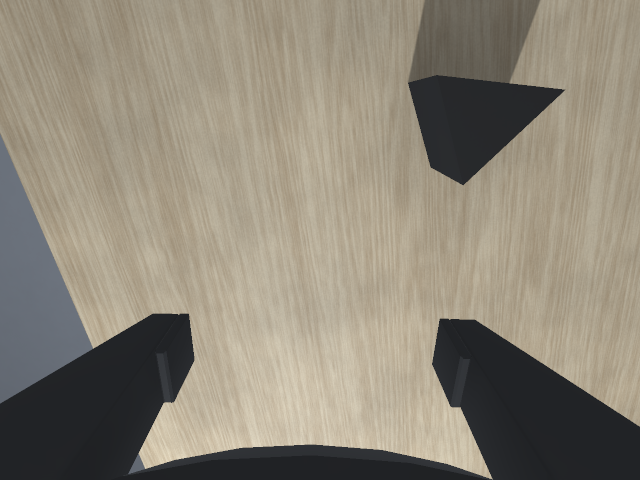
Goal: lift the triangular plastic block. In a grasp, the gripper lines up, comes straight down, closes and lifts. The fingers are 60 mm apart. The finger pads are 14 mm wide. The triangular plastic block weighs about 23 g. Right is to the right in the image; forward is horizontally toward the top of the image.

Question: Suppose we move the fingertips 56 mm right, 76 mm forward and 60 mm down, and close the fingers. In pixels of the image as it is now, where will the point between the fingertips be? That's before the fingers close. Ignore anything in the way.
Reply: (484, 35)

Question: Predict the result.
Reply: The fingers miss it, and close on air.
